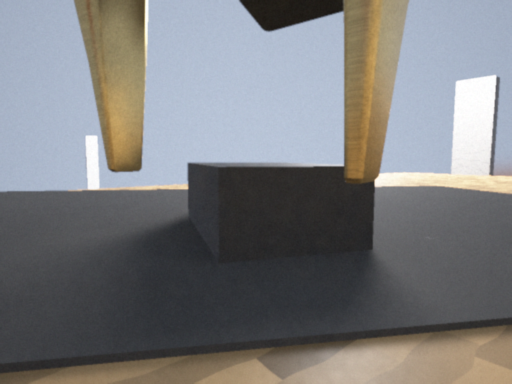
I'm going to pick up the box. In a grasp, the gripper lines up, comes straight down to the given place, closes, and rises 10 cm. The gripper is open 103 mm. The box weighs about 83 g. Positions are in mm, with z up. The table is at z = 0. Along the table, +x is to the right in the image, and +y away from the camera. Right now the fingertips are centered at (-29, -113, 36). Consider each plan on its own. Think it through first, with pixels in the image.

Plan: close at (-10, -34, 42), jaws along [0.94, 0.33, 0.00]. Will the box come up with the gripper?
Open fingertips: (171, 159) and (338, 159)
Their height above the table: 42 mm
Way in: clear.
Between the pads: nothing. They close 3 mm short of it.
Answer: No

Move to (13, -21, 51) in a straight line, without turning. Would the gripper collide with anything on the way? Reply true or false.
Path of the gripper's tip: (212, 175) to (297, 143)
Height above the table: 36 mm to 51 mm
Nothing is in the way.
Answer: false
